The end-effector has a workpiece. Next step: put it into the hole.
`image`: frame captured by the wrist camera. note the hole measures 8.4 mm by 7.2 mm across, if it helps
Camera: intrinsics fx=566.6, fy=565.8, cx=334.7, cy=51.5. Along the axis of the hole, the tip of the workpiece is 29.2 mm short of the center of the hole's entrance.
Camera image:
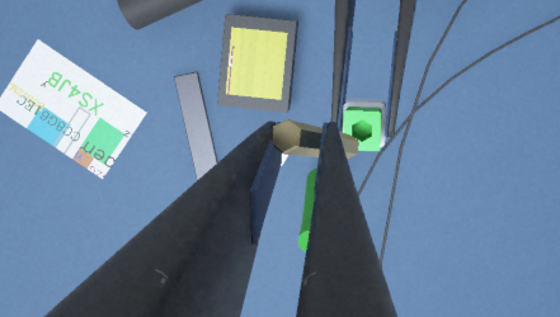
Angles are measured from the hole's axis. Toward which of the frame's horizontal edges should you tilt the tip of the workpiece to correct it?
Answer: Toward the top edge
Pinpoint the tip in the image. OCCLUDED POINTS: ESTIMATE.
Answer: [348, 146]
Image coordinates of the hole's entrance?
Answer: [361, 130]
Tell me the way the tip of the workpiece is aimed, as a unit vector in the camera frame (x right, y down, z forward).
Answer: [0.28, 0.20, 0.94]
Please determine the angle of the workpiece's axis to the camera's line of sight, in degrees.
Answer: 15
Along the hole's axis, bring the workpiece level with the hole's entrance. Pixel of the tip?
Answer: [355, 128]
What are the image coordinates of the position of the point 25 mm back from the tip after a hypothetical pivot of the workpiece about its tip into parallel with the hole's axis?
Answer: [340, 167]
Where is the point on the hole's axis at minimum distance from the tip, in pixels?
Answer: [356, 149]
